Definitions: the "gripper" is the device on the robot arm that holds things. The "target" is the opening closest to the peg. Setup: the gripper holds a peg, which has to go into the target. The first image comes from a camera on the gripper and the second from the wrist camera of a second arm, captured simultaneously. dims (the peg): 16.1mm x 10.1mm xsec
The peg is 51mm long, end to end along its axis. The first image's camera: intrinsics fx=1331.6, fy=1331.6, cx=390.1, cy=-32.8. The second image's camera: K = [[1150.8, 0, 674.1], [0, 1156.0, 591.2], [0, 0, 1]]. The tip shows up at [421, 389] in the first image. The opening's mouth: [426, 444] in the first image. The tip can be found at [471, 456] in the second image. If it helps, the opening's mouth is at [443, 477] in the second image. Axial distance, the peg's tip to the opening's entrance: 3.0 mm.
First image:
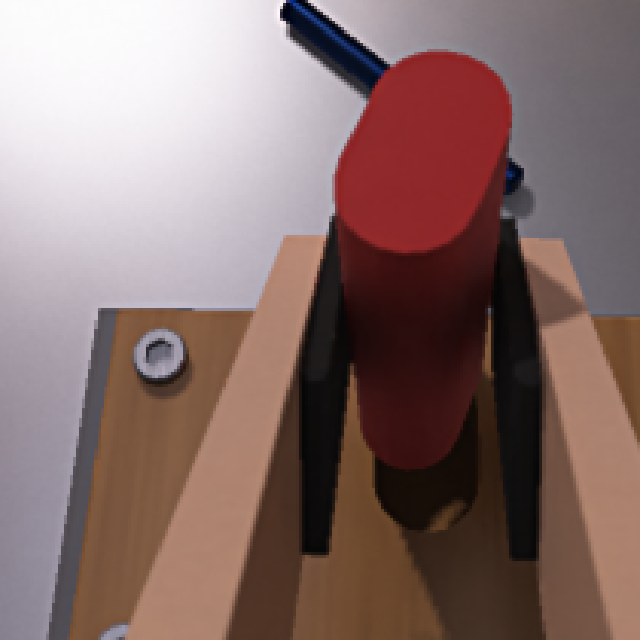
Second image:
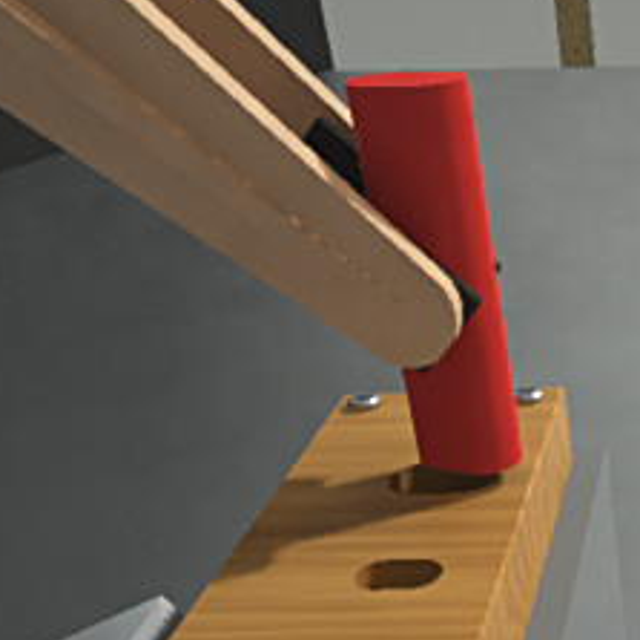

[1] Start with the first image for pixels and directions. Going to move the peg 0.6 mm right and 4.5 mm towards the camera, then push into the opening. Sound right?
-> No. Turn the peg 22° counterclockwise, as seen from its rear end. Then make that move, and slide it straight in.
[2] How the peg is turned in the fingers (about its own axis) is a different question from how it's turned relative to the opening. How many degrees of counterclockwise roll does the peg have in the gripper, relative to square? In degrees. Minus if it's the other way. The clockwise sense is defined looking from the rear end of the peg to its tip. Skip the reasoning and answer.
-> -22
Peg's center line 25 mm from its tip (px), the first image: [422, 293]
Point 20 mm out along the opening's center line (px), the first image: [427, 377]
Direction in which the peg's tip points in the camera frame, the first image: [0.02, 0.58, 0.81]
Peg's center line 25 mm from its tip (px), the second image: [441, 288]
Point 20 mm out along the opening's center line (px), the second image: [419, 348]
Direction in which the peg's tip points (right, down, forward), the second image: [0.06, 0.84, 0.54]
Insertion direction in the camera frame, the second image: [0.06, 0.84, 0.54]
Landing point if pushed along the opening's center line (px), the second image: [474, 474]
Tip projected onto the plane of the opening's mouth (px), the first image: [421, 399]
